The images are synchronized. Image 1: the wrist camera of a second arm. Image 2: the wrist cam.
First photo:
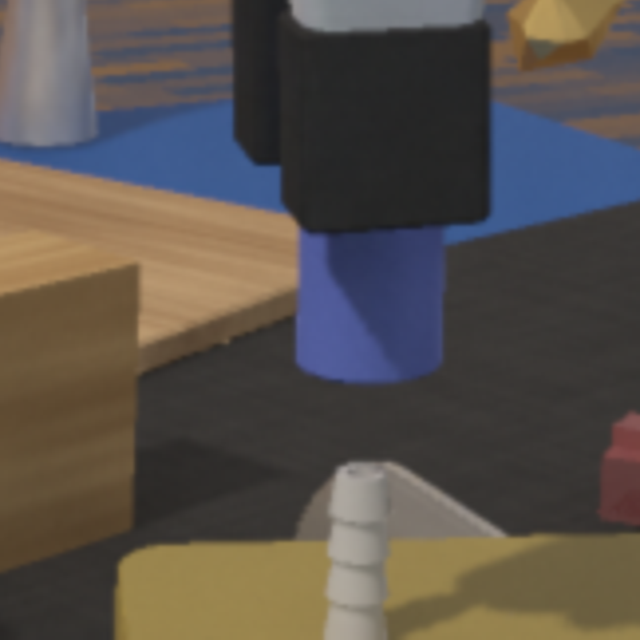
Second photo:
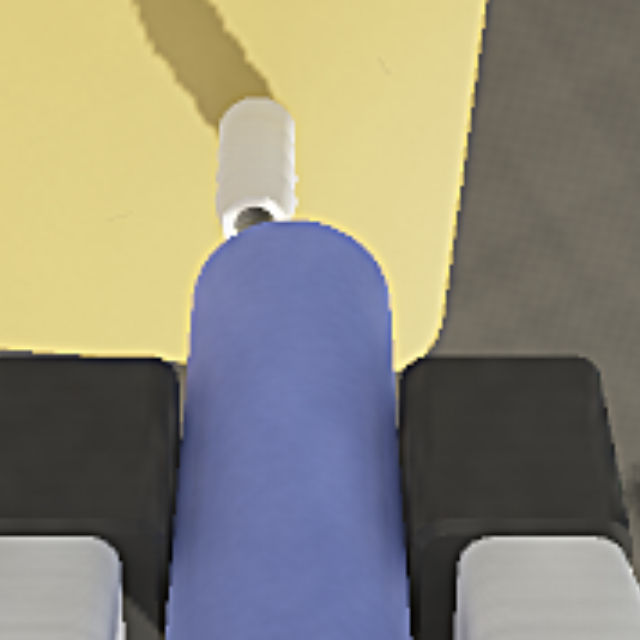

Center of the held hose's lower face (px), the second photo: [291, 303]
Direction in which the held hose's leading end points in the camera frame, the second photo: [0.02, -0.53, 0.85]
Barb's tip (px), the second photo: [254, 224]
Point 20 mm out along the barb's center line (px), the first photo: [373, 205]
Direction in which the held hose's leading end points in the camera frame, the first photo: [-0.03, 1.00, 0.06]

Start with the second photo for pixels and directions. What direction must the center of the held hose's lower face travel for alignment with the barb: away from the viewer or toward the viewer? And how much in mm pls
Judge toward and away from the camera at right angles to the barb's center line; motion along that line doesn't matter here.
0.3 mm toward
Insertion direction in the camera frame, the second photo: [0.01, -0.52, 0.86]
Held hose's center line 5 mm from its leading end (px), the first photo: [370, 296]

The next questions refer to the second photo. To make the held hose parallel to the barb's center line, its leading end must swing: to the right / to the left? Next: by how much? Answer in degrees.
0 deg

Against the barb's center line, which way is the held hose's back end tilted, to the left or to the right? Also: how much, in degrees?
0 deg
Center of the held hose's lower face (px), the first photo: [369, 363]
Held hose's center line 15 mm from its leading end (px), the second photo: [289, 456]
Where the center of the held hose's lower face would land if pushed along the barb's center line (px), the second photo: [291, 229]
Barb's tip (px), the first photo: [362, 472]
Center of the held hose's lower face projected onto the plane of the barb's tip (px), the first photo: [364, 481]

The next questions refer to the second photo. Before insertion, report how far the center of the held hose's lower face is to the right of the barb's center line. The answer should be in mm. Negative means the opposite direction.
2.1

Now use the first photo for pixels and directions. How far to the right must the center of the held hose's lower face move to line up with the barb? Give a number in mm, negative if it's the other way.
-0.2
